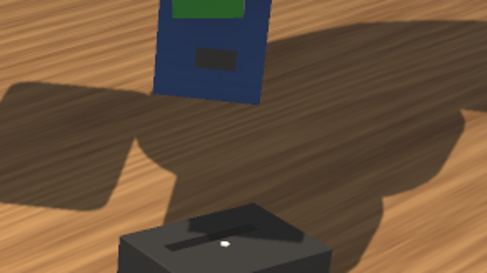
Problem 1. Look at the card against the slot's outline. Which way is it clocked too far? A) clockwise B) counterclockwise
A
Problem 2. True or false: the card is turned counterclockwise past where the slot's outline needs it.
False
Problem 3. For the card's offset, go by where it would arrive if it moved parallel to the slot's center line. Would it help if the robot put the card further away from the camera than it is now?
No
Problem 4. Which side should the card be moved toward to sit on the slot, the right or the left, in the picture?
right
